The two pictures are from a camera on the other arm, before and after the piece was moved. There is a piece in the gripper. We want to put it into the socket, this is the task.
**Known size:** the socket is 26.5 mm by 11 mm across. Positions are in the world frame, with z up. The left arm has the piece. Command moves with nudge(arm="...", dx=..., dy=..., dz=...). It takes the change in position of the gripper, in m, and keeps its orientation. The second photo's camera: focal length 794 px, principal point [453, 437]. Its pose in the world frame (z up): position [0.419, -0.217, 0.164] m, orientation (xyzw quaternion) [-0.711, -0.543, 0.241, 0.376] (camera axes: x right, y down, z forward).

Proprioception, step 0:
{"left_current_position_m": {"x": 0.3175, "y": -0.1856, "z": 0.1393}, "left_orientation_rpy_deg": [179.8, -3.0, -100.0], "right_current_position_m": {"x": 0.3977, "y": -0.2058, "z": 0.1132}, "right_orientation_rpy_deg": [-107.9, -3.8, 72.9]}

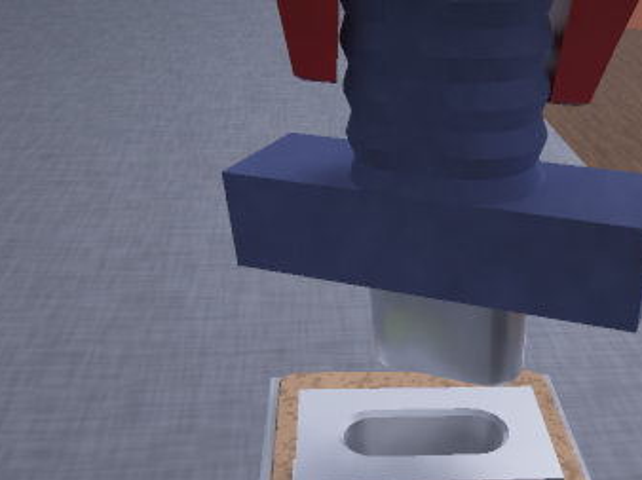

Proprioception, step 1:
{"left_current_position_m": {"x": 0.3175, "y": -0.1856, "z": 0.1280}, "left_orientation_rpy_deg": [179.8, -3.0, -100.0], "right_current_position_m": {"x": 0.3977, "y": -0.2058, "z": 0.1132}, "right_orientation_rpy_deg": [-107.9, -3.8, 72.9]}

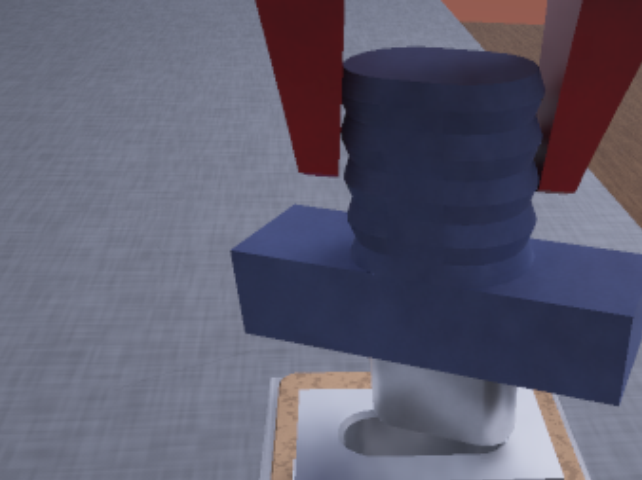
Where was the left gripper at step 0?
{"x": 0.3175, "y": -0.1856, "z": 0.1393}
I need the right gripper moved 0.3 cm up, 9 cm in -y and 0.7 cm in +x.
nudge(arm="right", dx=0.0070, dy=-0.0900, dz=0.0030)
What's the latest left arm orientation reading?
[179.8, -3.0, -100.0]
